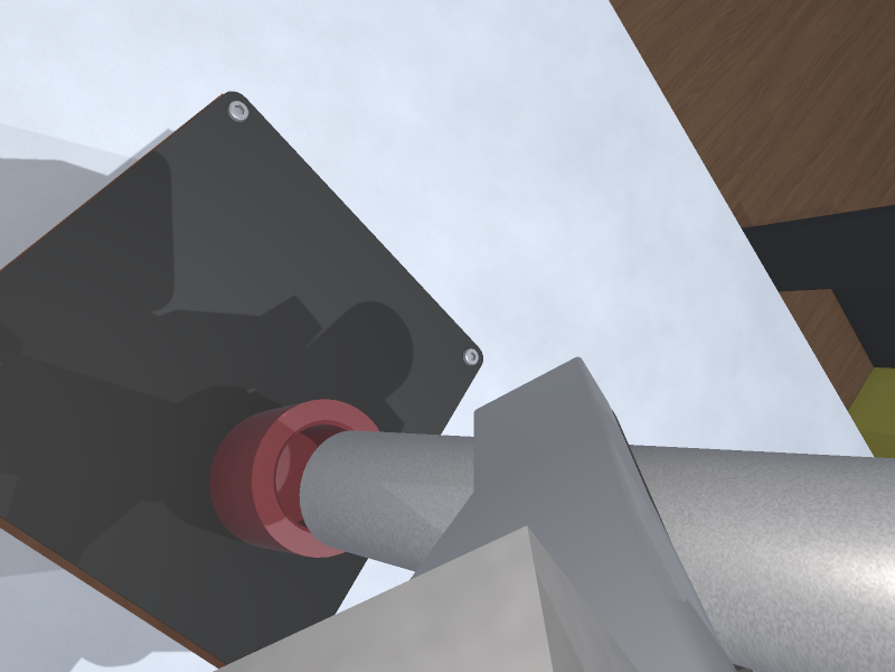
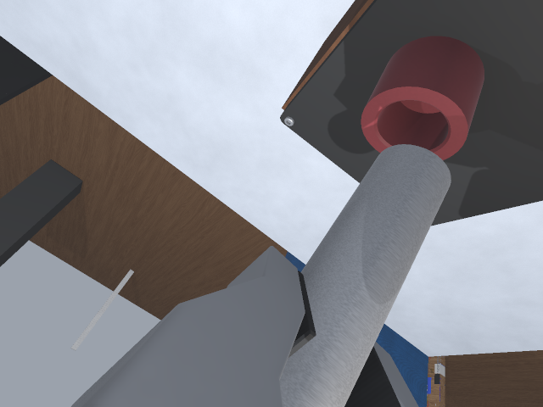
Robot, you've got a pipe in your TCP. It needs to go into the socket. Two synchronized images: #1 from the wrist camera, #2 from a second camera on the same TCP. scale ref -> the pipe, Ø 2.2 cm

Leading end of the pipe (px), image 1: (350, 488)
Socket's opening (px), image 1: (326, 476)
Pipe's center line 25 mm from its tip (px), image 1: (440, 503)
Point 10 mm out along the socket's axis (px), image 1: (349, 475)
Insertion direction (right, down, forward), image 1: [-0.61, 0.18, 0.77]
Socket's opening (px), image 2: (410, 129)
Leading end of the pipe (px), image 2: (410, 174)
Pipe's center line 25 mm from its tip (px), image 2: (375, 235)
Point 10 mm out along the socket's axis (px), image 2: (401, 150)
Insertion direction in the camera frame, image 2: [0.46, -0.79, 0.40]
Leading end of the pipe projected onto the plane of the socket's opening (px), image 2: (428, 127)
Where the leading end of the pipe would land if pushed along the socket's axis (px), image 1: (303, 488)

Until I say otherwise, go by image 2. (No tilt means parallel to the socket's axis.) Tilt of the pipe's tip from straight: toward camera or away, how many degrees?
Away, 5°

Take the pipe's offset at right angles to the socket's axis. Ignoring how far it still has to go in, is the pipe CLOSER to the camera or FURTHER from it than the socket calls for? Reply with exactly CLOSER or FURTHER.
CLOSER

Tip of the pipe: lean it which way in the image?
Left

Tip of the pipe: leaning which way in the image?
Right
